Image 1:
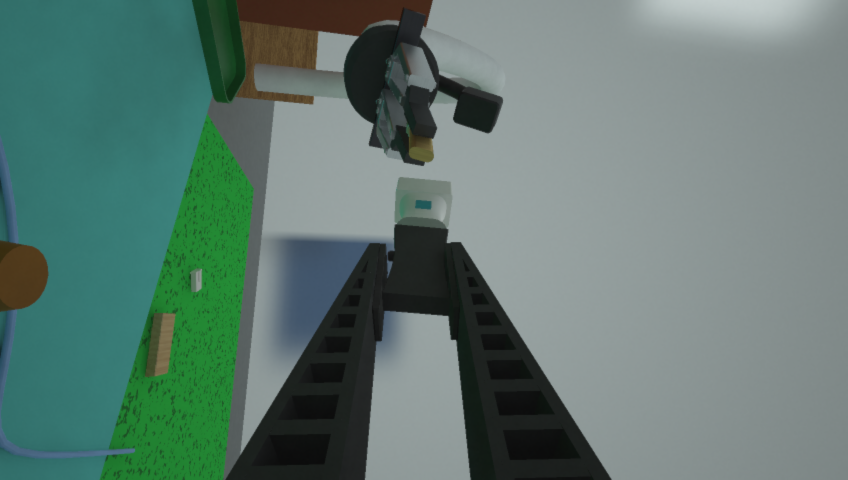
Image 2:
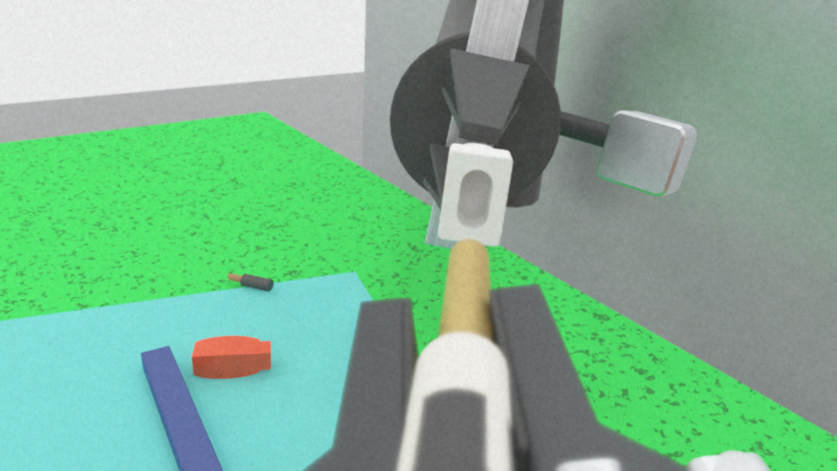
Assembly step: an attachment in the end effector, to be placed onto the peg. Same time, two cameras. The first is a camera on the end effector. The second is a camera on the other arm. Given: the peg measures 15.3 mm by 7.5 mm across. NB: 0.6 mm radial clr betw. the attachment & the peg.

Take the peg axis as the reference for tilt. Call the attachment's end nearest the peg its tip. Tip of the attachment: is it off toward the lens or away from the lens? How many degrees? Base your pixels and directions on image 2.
Toward the lens, 3.0°
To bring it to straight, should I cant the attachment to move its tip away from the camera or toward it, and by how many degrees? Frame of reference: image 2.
Tip away from the camera, 3.0°
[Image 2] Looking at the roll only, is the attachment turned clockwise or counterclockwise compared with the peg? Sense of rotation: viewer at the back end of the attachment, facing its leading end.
counterclockwise
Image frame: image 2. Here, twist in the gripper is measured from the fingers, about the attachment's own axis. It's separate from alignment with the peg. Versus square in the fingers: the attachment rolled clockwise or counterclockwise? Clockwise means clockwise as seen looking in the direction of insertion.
clockwise
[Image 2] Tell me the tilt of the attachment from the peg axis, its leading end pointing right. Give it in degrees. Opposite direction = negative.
1.1
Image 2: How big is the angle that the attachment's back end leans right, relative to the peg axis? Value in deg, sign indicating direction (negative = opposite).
-1.1
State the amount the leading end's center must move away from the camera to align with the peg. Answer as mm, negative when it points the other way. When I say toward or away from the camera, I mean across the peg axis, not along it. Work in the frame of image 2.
0.3
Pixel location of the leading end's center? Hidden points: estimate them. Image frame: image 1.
[423, 195]
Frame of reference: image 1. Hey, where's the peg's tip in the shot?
[421, 154]
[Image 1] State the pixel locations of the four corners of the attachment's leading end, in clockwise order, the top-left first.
[398, 176], [452, 181], [447, 213], [396, 209]
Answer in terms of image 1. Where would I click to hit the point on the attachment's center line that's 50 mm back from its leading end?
[419, 257]
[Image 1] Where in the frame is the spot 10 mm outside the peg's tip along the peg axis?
[421, 160]
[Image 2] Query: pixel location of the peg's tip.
[470, 276]
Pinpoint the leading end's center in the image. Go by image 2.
[474, 199]
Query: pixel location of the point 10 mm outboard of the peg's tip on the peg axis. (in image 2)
[471, 257]
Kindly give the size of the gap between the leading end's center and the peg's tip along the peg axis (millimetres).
54.0 mm
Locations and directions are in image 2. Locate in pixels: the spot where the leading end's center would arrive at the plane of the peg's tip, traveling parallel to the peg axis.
[470, 274]
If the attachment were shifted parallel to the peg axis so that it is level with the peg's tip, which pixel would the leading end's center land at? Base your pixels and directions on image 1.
[421, 154]
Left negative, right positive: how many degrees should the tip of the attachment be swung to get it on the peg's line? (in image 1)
-3.2°
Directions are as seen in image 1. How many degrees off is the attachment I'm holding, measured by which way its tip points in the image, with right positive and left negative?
3.2°
